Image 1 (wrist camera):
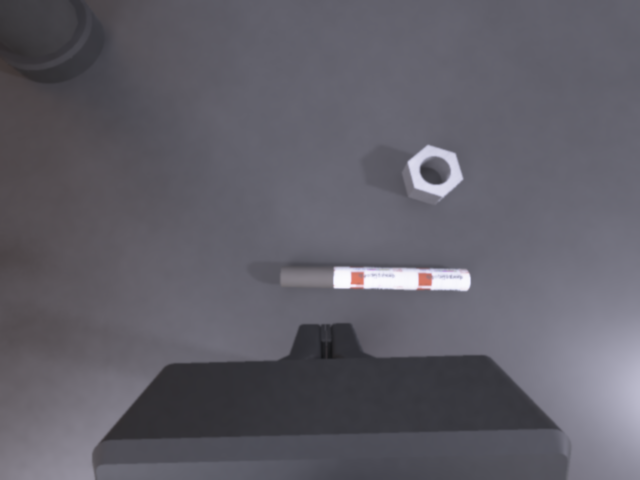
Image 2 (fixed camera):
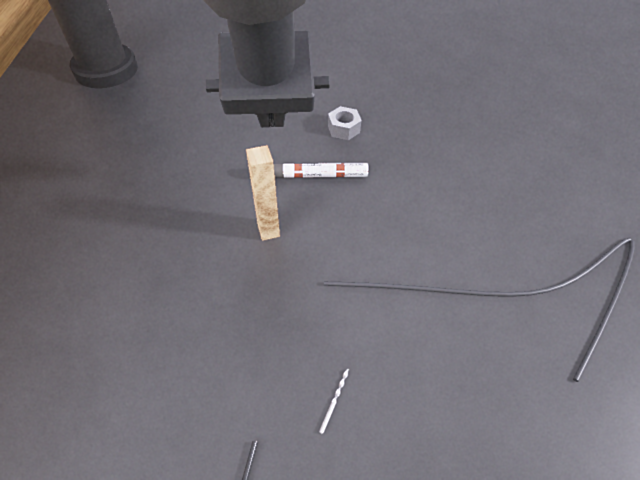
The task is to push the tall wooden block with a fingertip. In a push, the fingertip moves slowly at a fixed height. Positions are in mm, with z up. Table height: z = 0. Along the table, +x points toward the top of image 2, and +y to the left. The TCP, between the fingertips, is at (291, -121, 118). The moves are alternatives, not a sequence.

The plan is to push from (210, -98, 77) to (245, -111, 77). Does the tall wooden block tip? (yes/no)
yes

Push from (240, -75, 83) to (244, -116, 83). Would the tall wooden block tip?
Yes
